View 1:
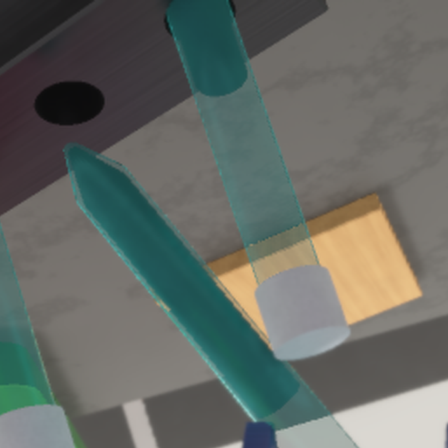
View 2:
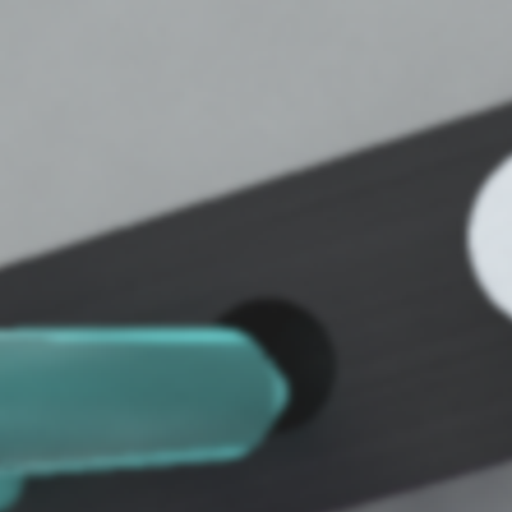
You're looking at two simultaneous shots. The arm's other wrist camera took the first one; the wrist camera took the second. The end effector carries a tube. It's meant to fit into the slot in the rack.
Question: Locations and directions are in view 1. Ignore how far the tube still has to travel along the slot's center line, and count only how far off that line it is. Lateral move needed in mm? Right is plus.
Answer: 1.8 mm
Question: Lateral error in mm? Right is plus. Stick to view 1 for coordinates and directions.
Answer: -1.8 mm
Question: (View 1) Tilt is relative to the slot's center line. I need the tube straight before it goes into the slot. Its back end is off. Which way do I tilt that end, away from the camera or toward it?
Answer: Away from the camera.
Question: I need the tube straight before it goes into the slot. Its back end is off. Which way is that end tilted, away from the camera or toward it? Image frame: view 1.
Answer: Toward the camera.
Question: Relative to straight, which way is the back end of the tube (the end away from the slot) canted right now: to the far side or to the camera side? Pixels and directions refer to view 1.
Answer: Camera side
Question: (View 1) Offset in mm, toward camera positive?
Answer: 1.4 mm
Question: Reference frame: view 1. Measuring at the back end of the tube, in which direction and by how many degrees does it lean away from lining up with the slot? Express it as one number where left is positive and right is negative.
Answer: -19°
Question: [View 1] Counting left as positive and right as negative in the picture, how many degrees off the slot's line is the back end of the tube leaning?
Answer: -19°
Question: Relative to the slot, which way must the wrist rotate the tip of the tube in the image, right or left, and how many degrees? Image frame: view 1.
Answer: Right, 19 degrees
